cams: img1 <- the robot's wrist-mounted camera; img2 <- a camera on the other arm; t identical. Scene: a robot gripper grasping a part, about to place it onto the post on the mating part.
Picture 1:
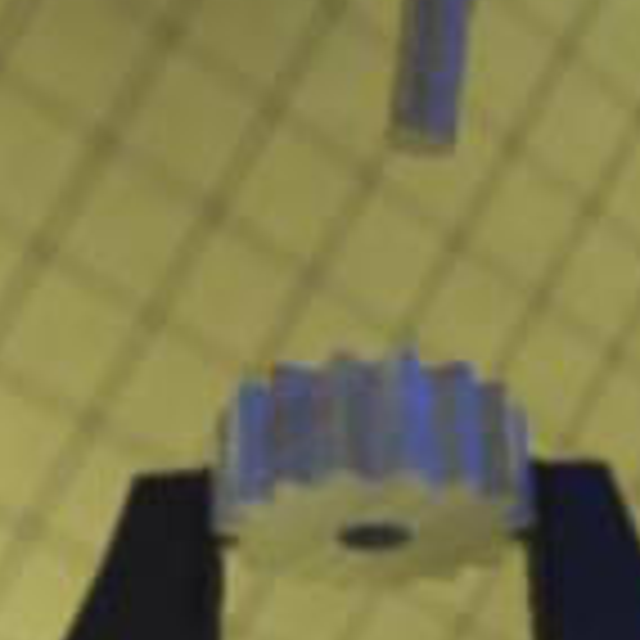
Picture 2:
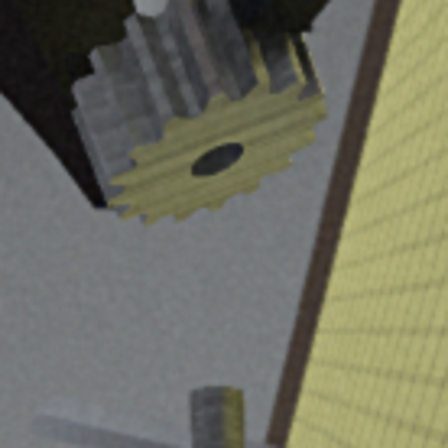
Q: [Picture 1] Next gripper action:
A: Tilt the part's rear end 8° left and 19° away from the camera, pivoting on its leading end. Shift the part 1 mm right. Then slide it straight on.
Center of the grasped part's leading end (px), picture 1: [371, 427]
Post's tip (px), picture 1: [420, 144]
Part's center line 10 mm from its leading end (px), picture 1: [374, 531]
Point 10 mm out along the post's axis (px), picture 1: [407, 251]
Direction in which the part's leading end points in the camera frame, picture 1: [-0.04, -0.92, 0.40]
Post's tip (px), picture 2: [216, 393]
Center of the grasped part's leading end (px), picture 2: [217, 160]
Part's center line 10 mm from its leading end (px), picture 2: [184, 74]
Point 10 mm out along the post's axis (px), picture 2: [214, 307]
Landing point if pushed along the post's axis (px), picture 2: [222, 391]
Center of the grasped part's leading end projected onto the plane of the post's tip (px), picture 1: [406, 142]
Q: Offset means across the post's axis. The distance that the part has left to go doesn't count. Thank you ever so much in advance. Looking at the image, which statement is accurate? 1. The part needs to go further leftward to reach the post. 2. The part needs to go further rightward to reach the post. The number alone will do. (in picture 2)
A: 1
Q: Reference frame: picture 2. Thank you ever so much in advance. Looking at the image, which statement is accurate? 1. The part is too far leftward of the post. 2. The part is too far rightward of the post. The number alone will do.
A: 2
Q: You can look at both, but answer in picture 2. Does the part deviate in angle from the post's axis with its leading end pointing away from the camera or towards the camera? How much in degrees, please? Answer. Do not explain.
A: Away, 4°
